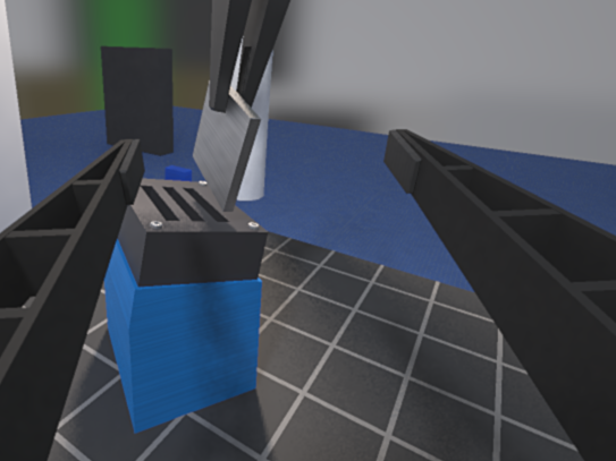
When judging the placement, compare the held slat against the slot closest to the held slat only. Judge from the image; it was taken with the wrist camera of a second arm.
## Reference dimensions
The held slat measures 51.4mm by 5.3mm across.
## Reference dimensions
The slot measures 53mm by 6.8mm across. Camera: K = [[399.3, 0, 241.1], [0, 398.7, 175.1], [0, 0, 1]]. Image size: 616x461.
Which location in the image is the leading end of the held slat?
[211, 181]
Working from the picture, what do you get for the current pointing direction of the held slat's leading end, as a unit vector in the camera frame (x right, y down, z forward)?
[-0.25, 0.83, 0.49]
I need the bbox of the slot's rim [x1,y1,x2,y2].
[182, 187, 229, 221]
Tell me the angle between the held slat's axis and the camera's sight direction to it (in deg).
58.6 degrees
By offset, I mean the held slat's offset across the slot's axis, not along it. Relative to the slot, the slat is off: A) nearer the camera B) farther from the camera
A
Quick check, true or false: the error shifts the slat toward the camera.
True
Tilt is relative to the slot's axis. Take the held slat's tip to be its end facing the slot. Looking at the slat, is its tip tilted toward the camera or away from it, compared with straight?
away
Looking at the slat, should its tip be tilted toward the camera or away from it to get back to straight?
toward
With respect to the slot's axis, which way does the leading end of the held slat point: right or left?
left
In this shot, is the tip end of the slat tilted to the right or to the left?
It's tilted to the left.
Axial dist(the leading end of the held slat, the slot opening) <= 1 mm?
no
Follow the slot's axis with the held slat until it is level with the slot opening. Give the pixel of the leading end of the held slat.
[206, 205]
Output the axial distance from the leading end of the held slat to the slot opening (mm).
13 mm
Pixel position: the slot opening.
[203, 203]
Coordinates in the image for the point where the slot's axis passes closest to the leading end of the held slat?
[208, 179]
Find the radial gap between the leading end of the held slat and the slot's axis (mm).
4 mm
